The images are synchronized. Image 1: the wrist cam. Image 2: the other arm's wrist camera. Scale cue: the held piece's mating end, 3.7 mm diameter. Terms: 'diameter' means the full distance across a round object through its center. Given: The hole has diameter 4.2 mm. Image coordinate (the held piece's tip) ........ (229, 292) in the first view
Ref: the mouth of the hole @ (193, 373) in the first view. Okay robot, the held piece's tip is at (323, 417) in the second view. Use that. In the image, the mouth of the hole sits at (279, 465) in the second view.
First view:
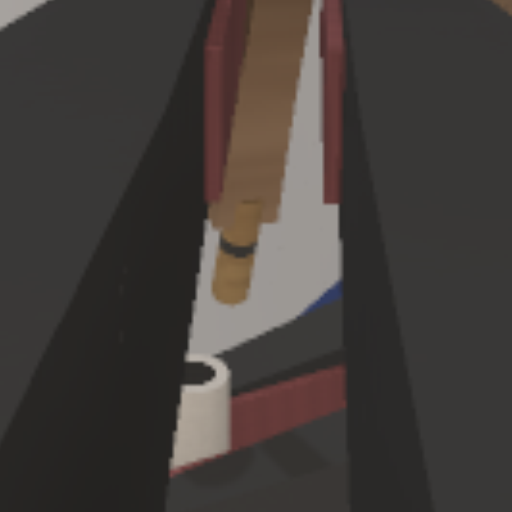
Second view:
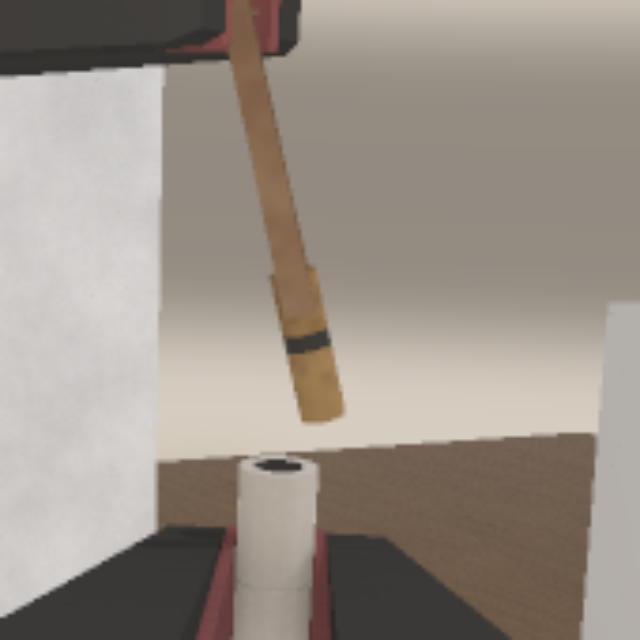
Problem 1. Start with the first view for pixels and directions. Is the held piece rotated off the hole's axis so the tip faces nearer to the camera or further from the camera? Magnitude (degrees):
13° further

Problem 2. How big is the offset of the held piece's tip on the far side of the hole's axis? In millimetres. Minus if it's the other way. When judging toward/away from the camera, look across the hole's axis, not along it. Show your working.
The first view: tip at (229, 292), hole at (193, 373)
The second view: tip at (323, 417), hole at (279, 465)
Let g be the gap along the axis, d the offset away from the first view's camera, and s the offset to the right in the first view
s ≈ 3.4 mm
In the first view it looks 7.3 mm out along the axis: 0.86 g + 0.51 d - 0.01 s = 7.3
In the second view it looks 3.4 mm across the axis (right is positive): 0.93 d - 0.36 s = 3.4
Solving: g = 5.6 mm, d = 5.0 mm
So: 5.0

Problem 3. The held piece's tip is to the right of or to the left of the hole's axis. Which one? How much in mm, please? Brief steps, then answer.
Tip at (229, 292), hole at (193, 373)
Gap along the axis ≈ 5.6 mm
Pushed straight in, it lands at (229, 345)
Its miss has a component of 35.6 px to the right
Scale that way ≈ 10.44 px/mm
Offset = 35.6 / 10.44 = 3.4 mm
So: 3.4 mm right

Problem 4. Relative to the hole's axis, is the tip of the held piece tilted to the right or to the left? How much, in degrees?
7° left

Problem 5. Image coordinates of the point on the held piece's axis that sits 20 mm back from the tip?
(258, 120)

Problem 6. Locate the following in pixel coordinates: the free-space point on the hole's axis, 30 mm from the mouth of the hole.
(194, 68)

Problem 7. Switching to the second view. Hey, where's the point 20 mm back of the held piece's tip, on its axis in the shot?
(270, 168)

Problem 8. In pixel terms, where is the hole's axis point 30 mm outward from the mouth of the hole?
(297, 100)

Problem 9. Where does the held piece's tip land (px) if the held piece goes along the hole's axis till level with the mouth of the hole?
(319, 483)
